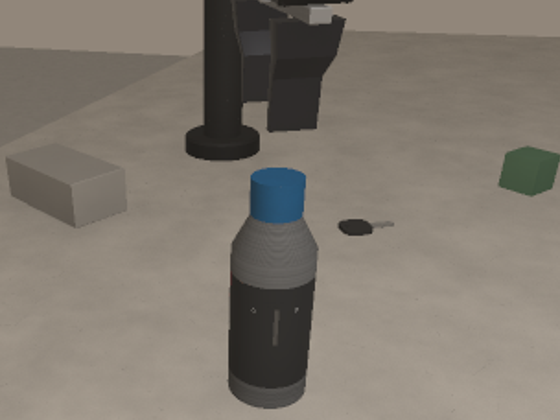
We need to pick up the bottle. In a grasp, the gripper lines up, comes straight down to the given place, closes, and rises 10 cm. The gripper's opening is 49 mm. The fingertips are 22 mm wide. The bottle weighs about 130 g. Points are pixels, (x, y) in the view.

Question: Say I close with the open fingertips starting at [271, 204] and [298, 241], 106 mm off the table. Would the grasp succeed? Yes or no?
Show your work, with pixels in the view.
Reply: Way in: clear.
The fingers overlap it by 27 mm from their tips.
Width at the pads: 33 mm
Once gripped, the pads press on it about 25° from head-on.
Weight: about 130 g
Center of mass: [270, 303], 5 mm horizontally from the middle of where it's gripped
The pads can hold that.
Answer: Yes
